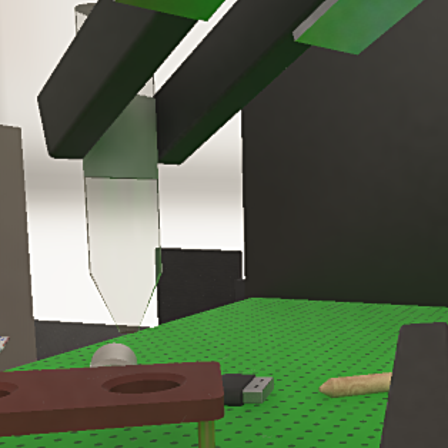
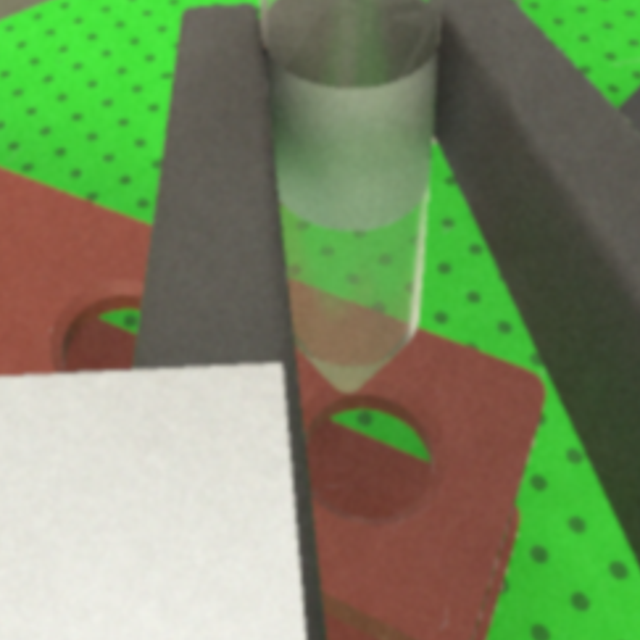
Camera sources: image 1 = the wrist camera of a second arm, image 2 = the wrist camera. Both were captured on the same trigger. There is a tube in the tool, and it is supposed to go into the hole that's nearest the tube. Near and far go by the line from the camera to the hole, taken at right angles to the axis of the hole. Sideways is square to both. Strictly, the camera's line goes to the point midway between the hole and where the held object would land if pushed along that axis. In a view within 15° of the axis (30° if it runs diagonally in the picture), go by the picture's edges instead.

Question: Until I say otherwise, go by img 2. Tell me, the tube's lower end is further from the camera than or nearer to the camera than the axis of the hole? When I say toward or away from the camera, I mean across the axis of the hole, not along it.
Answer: Further
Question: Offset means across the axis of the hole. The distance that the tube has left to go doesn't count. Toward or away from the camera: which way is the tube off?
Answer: Away from the camera
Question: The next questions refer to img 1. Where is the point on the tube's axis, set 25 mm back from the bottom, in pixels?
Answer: (125, 253)
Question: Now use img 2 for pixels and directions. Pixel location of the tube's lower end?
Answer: (346, 377)
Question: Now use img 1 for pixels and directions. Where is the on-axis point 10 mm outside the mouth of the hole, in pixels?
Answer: (143, 352)
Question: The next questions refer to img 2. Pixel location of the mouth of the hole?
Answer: (367, 447)
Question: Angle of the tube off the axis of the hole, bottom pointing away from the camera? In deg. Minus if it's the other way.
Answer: 0
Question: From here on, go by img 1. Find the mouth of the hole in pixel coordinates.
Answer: (145, 382)
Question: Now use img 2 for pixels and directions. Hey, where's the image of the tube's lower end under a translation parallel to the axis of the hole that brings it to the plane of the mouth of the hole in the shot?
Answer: (345, 433)
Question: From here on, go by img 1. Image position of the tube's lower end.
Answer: (128, 332)
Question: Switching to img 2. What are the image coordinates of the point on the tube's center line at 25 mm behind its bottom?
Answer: (347, 278)
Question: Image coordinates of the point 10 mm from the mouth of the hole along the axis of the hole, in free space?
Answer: (369, 413)
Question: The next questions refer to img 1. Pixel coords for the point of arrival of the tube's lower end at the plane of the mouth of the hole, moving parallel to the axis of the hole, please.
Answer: (131, 382)
